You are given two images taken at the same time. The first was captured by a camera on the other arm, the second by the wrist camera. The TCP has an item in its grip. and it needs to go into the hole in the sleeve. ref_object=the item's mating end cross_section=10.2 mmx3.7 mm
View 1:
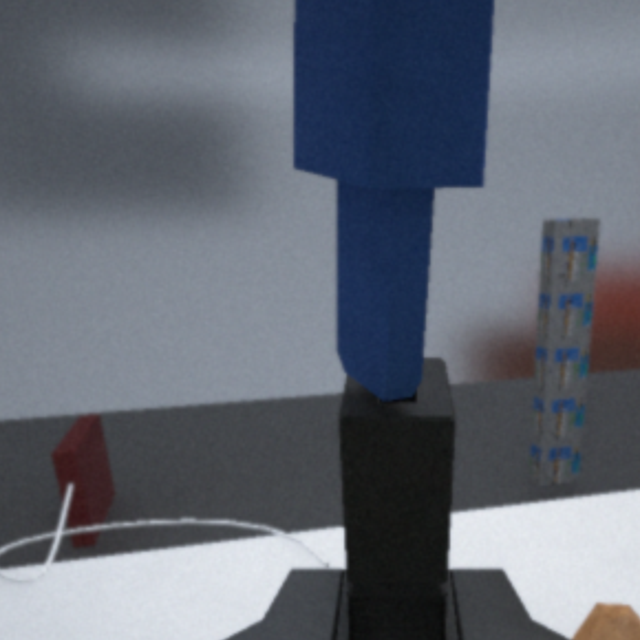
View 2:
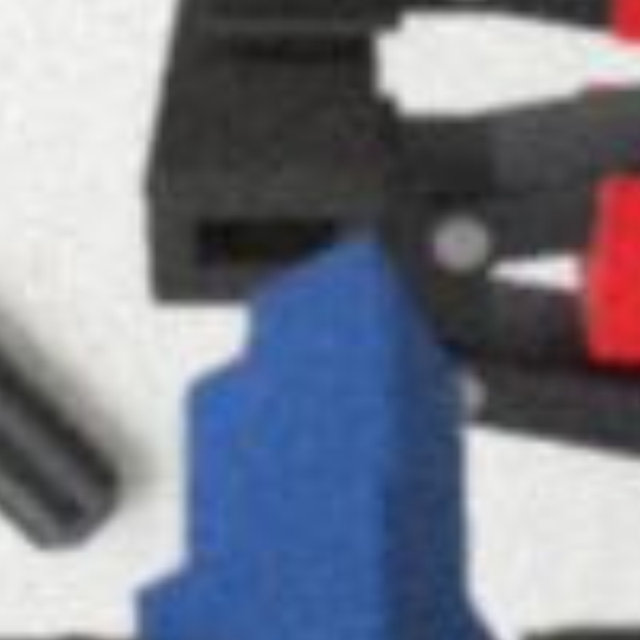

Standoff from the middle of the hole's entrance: 1.5 mm
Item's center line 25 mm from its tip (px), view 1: (386, 72)
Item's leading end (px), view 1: (376, 383)
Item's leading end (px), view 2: (322, 275)
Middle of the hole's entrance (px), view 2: (267, 242)
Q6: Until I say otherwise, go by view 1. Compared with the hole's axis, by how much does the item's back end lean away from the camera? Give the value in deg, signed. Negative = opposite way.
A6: 0
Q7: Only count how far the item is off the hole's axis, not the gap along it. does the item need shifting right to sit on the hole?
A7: yes
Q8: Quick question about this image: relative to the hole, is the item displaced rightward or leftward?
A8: It's displaced leftward.
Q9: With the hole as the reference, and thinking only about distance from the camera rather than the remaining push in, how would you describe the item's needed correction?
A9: Further from the camera
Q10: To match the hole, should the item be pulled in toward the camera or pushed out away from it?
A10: Pushed out
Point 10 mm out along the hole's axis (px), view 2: (263, 308)
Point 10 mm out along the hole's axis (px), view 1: (397, 282)
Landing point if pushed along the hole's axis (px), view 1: (377, 398)
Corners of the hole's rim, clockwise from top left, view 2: (192, 218), (339, 216), (340, 265), (195, 267)
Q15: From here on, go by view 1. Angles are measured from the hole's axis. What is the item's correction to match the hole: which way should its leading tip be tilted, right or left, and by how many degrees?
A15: Right, 3 degrees
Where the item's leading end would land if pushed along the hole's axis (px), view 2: (322, 266)
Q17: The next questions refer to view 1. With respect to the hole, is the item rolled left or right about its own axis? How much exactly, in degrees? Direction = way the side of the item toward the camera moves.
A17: Right, 30°
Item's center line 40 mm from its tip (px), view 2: (326, 588)
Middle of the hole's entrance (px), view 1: (397, 383)
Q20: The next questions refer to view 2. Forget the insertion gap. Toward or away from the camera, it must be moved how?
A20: Toward the camera
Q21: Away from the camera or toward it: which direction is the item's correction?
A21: Toward the camera.
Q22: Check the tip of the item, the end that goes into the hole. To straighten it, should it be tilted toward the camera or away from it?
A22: Toward the camera
